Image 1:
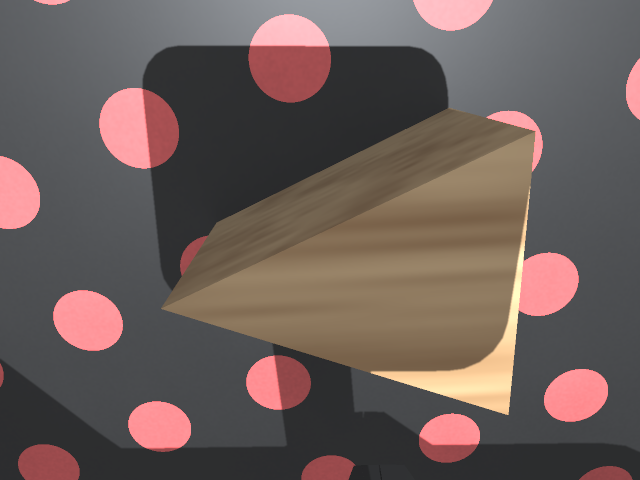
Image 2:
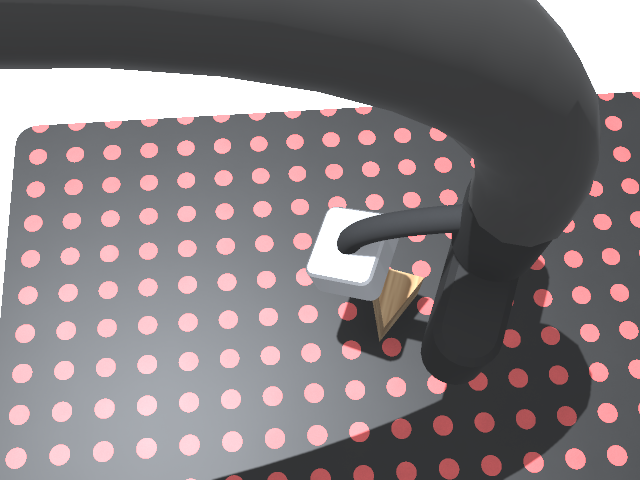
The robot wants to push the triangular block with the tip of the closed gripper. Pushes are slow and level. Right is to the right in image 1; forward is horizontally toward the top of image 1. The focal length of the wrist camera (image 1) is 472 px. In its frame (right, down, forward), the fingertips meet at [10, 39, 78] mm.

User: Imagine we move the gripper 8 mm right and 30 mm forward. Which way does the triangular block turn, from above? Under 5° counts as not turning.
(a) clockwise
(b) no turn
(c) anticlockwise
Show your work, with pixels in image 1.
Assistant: The push goes from [378, 475] to [445, 314].
In image 1, it goes mostly up.
The center of mass is at [381, 245]. Projected to the push's height, it's at [384, 254].
The push's line passes right of the center of mass.
Pushing up, right of the center of mass, turns it counterclockwise.
Answer: c
